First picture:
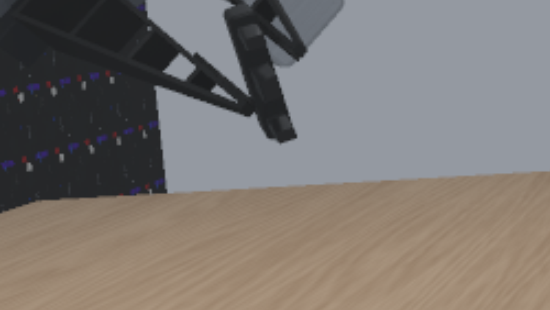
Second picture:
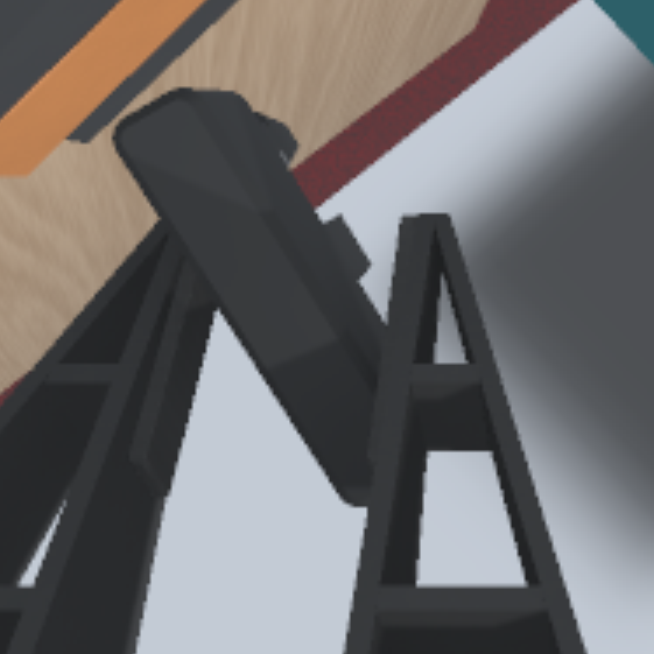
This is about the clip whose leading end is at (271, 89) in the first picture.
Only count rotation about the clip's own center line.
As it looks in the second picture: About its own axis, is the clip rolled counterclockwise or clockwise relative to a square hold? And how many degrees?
counterclockwise, 30 degrees

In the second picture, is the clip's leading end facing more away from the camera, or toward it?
away

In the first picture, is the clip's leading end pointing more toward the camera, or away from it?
toward

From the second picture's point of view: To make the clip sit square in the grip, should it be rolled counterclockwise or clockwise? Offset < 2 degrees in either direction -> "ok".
clockwise

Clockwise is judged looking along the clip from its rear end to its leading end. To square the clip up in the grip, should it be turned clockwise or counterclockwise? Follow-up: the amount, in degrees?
clockwise, 30 degrees

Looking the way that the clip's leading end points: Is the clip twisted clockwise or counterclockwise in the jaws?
counterclockwise
